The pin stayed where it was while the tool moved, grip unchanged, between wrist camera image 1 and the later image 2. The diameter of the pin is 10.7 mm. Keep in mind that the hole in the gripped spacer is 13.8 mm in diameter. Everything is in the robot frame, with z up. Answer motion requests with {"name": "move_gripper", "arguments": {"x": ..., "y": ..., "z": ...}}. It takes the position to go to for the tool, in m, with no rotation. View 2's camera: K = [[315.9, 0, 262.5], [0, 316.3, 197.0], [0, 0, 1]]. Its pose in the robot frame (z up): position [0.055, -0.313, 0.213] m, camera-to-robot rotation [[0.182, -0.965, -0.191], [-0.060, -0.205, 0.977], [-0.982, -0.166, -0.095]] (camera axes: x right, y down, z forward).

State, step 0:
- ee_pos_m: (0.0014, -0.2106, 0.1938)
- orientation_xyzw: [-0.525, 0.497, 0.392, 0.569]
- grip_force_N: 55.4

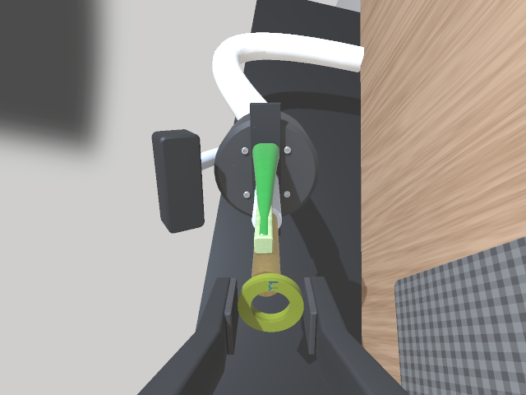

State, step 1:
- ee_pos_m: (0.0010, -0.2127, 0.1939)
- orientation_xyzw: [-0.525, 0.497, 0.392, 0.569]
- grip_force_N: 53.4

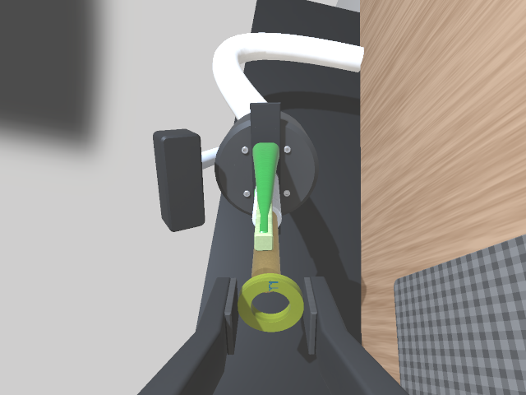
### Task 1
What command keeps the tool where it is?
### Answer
{"name": "move_gripper", "arguments": {"x": 0.0010, "y": -0.2127, "z": 0.1939}}
